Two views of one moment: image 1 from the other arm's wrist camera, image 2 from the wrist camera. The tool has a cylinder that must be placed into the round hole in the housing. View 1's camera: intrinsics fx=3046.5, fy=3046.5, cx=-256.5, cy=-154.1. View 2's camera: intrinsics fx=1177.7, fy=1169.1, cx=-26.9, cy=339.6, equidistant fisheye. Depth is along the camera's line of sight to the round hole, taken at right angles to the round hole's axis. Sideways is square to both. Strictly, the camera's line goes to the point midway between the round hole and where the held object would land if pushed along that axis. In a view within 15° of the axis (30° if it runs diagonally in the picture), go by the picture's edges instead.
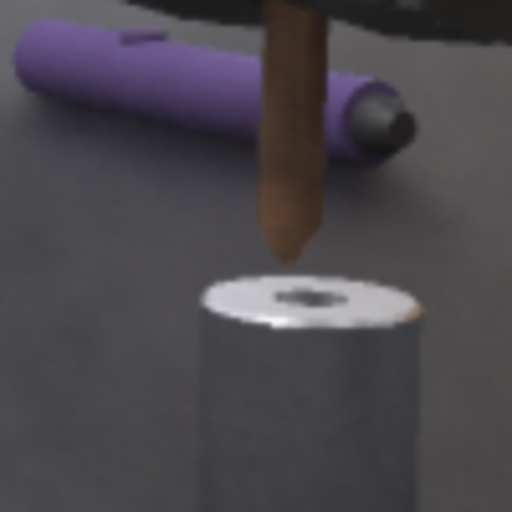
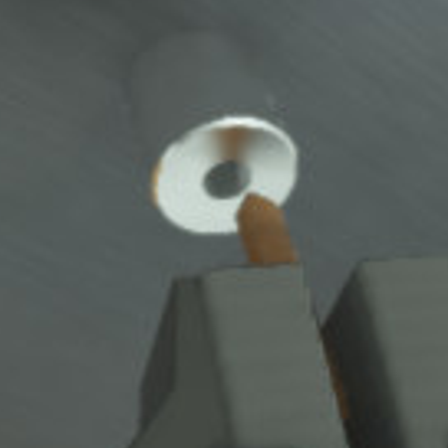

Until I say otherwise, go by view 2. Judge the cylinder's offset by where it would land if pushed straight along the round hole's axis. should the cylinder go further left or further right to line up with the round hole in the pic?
further left
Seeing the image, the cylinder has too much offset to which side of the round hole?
The right
